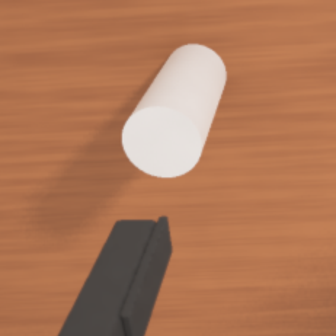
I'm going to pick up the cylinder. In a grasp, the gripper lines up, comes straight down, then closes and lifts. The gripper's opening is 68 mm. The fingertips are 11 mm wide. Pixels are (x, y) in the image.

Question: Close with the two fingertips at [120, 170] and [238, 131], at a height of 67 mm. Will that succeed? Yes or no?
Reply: No
